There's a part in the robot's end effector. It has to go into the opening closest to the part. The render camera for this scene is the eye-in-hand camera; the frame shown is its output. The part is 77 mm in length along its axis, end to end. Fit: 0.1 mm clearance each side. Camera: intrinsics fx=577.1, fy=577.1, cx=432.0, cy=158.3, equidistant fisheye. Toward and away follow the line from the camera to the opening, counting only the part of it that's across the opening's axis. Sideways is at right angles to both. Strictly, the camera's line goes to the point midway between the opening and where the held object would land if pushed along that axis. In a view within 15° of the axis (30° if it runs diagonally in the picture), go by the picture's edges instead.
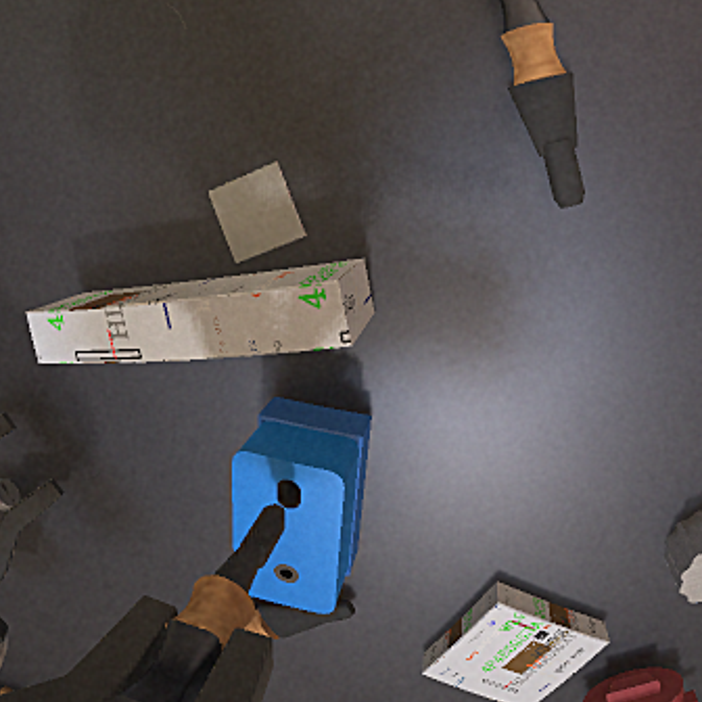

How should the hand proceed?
It's lined up and straight, so slide it straight in.

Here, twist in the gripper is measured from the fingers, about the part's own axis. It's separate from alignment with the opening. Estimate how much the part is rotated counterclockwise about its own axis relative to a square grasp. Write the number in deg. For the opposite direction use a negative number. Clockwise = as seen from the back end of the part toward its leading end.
0

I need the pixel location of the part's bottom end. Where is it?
[277, 513]

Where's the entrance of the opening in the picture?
[288, 494]

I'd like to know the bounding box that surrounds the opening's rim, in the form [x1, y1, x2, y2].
[277, 480, 300, 508]

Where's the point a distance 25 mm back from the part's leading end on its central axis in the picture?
[244, 567]

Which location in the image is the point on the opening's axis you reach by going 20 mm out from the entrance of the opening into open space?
[266, 532]

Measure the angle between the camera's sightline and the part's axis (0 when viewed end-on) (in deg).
40

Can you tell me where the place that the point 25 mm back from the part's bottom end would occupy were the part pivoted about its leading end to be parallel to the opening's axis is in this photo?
[245, 567]

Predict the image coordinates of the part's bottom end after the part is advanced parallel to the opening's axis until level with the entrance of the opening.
[288, 494]
